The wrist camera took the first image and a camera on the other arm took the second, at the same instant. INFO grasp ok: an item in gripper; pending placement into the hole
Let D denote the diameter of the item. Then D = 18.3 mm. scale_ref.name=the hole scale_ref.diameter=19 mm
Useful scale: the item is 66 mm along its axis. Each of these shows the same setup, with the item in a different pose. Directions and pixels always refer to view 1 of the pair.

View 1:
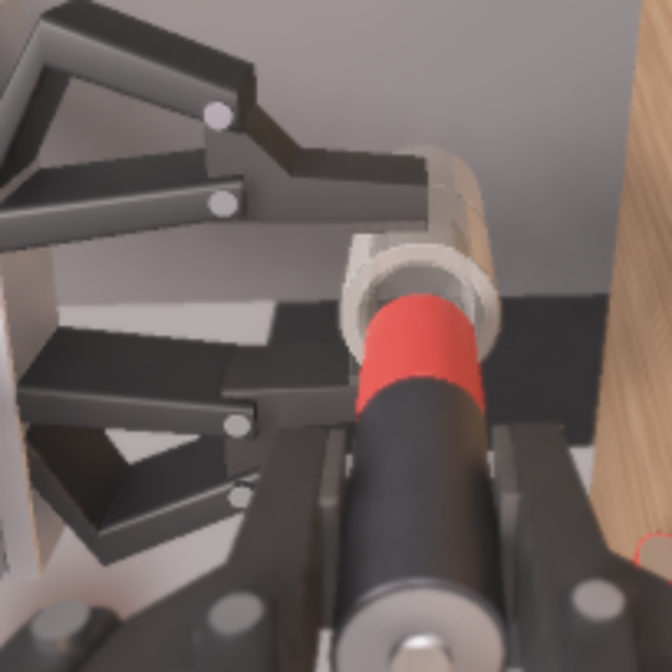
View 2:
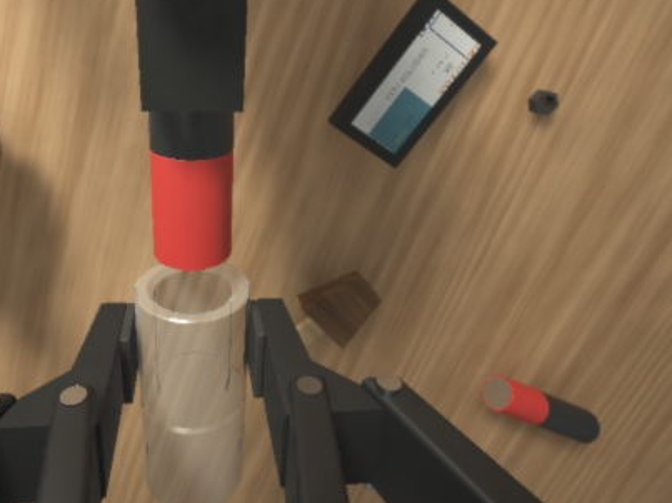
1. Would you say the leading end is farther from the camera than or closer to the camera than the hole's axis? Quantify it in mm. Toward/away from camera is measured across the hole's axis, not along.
0.0 mm

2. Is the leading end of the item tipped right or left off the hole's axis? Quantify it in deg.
0 deg

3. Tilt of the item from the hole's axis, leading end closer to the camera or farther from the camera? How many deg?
0 deg

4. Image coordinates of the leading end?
(420, 344)

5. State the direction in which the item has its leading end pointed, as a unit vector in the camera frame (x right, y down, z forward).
[-0.08, -0.29, 0.95]

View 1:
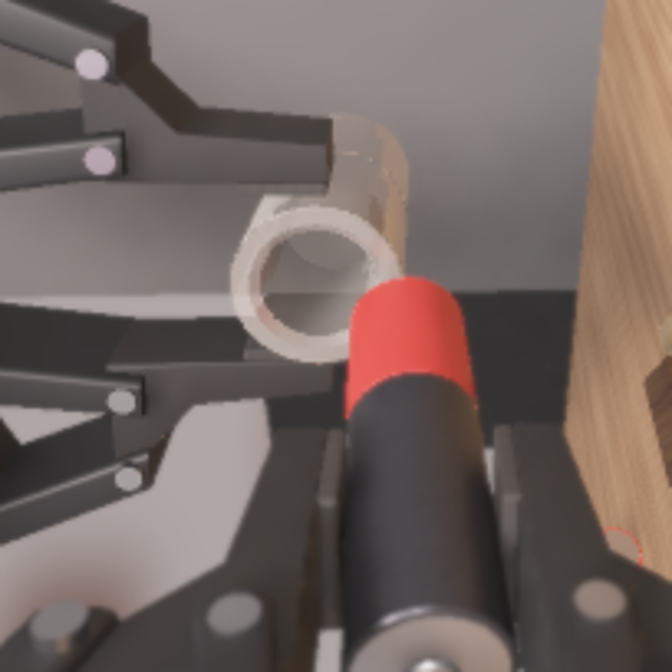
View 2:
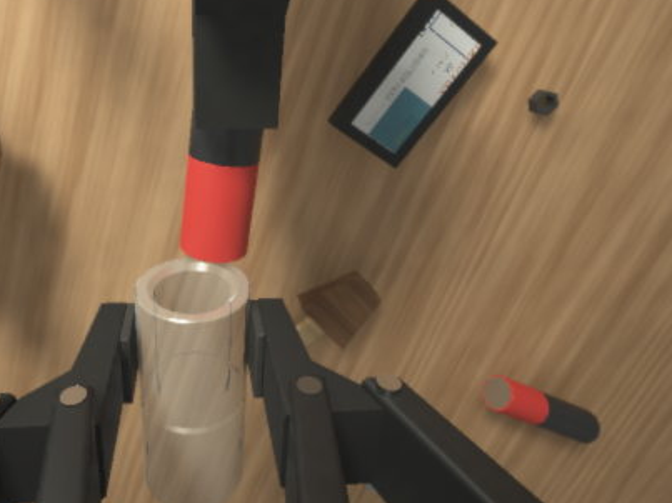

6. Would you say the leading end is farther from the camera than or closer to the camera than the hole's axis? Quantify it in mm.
Farther, 3.7 mm

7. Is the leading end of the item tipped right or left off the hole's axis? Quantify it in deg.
Left, 4 deg

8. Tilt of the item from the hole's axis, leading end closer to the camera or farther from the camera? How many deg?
Closer, 5 deg

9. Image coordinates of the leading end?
(406, 324)

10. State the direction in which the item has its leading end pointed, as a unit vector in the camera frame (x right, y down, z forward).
[-0.13, -0.39, 0.91]

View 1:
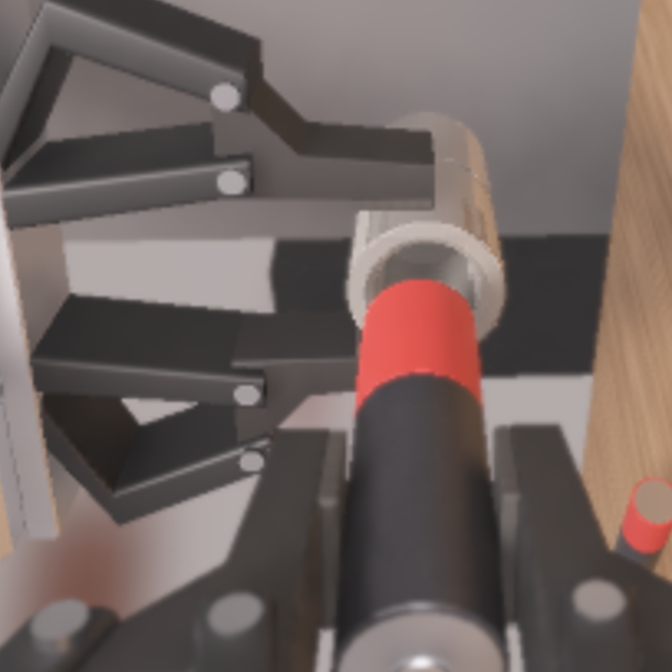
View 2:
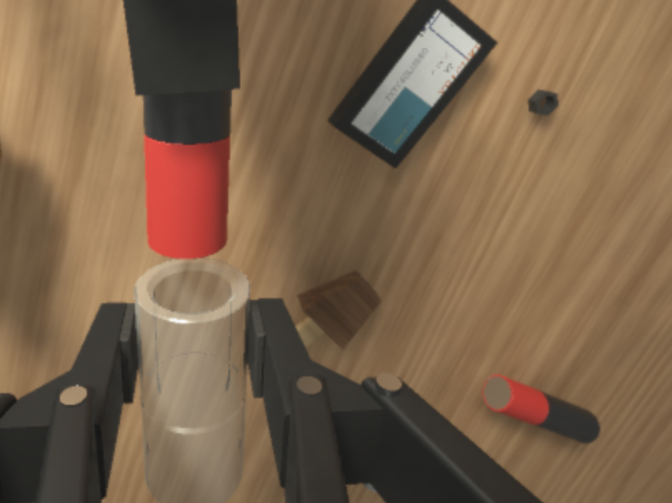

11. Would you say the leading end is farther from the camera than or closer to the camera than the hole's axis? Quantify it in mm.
Closer, 1.2 mm

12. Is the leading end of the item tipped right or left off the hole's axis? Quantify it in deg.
0 deg

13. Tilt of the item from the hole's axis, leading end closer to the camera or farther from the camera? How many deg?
Closer, 1 deg

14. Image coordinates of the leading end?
(419, 327)

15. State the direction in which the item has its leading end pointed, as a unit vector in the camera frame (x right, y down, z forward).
[-0.08, -0.37, 0.92]

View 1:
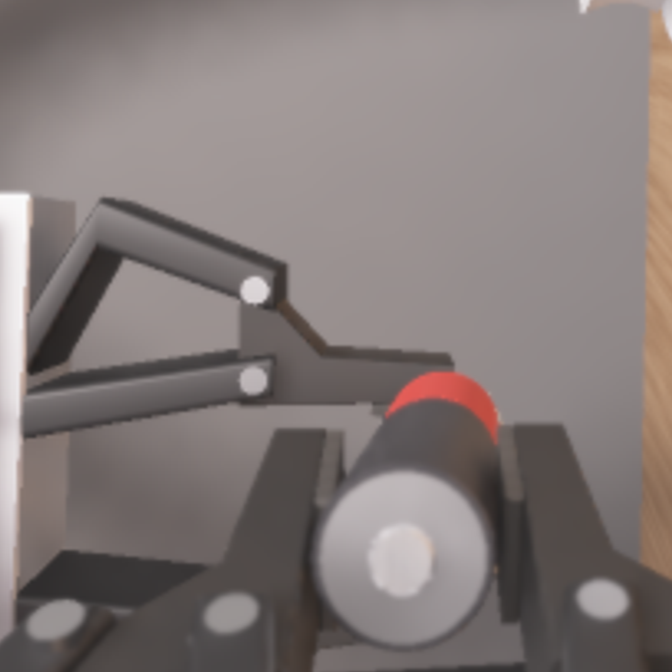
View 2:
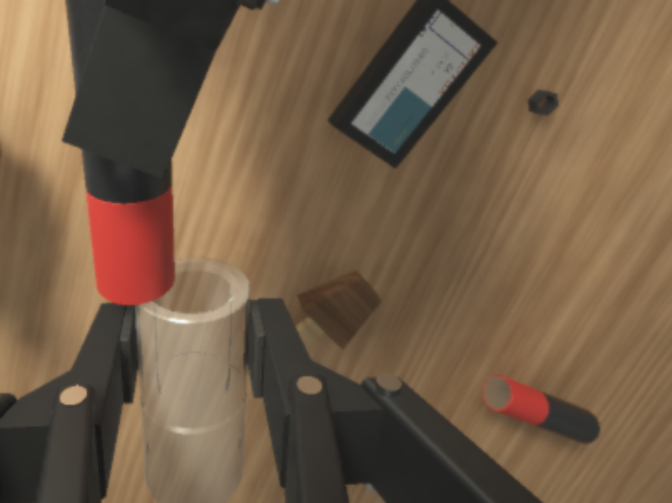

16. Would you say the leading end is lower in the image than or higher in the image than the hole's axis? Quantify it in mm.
Higher, 13.4 mm

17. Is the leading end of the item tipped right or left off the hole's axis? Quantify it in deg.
Right, 5 deg

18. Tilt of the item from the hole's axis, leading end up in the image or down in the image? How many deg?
0 deg

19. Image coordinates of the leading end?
(443, 426)

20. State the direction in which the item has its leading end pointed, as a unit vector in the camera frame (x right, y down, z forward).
[0.00, 0.08, 1.00]
